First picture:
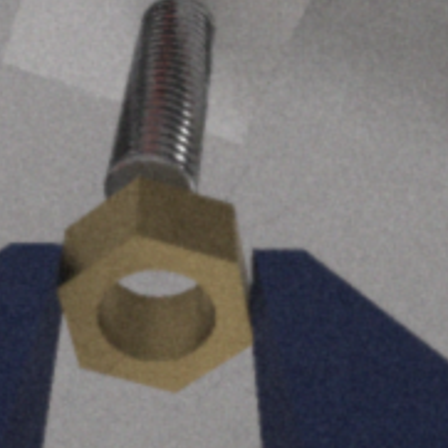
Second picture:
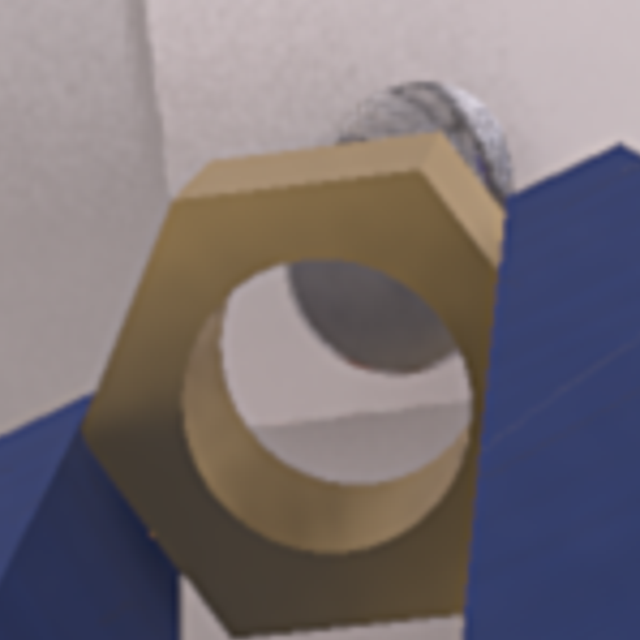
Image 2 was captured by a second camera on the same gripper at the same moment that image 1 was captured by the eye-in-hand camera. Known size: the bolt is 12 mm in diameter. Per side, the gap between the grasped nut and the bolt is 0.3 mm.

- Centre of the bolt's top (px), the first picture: [149, 195]
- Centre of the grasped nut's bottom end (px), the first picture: [158, 253]
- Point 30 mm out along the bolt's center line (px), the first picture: [117, 385]
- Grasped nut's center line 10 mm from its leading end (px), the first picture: [156, 315]
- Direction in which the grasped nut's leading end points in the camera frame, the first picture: [0.00, -0.43, 0.90]
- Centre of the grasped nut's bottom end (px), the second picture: [354, 348]
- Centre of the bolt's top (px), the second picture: [395, 262]
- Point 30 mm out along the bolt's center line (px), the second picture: [362, 371]
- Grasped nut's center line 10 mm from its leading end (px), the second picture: [326, 404]
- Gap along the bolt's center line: 11.8 mm
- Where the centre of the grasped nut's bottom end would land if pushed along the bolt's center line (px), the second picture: [368, 307]
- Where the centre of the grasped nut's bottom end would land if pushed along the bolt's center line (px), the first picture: [168, 187]
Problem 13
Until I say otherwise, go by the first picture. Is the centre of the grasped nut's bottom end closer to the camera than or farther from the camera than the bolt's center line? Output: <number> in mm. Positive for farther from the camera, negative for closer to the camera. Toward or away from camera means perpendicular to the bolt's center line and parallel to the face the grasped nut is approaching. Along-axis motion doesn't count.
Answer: -1.7
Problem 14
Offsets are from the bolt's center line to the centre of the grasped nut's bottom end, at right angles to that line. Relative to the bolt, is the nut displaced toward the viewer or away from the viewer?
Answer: Toward the viewer
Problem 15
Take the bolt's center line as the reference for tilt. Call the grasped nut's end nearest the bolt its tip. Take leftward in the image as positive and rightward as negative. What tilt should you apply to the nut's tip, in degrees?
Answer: -5°
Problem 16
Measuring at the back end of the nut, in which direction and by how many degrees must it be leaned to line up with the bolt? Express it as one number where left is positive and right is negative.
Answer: +5°
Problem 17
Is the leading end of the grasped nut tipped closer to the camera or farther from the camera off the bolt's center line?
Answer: Farther
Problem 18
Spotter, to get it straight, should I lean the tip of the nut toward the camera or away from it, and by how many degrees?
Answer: Toward the camera, 2°
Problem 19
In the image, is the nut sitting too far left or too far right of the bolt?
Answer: Right
